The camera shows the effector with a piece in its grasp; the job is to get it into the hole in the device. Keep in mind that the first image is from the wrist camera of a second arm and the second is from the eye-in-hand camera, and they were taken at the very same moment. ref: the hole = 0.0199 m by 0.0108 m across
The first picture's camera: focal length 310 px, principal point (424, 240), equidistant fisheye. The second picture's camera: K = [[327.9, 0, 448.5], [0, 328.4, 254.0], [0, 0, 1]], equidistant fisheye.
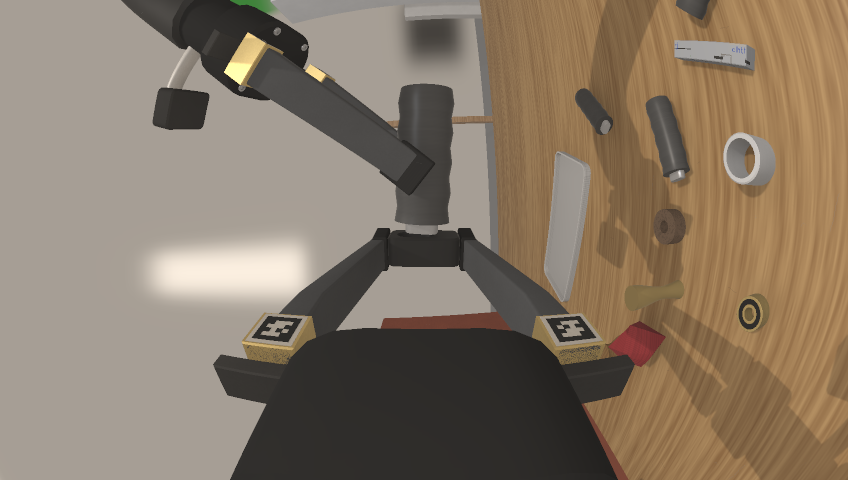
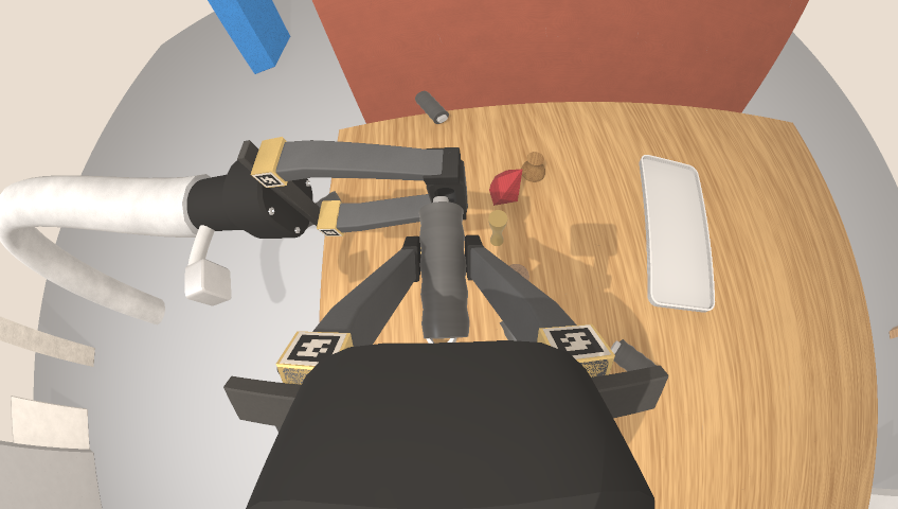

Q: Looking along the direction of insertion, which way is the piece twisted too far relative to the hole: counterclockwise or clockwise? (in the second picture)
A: clockwise
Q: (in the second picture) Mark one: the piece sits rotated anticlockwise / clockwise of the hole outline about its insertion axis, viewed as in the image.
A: clockwise
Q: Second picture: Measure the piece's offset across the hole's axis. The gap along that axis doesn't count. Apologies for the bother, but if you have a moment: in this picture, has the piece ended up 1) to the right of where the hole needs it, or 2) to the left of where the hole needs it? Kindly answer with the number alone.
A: 2
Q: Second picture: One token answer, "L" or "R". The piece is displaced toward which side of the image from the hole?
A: L
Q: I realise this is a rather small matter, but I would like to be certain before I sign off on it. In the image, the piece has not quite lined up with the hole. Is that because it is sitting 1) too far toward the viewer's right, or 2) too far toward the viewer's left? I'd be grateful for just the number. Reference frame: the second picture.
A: 2
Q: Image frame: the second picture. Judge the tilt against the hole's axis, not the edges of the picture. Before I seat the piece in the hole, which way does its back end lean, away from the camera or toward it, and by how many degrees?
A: Away from the camera, by 2 degrees.
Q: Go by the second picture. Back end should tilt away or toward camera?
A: toward
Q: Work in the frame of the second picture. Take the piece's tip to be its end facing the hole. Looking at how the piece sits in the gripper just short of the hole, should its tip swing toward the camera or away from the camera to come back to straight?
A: Its tip should swing 2° away from the camera.
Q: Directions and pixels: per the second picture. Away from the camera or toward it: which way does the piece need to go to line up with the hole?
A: toward
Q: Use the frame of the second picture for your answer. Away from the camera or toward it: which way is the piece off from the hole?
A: away
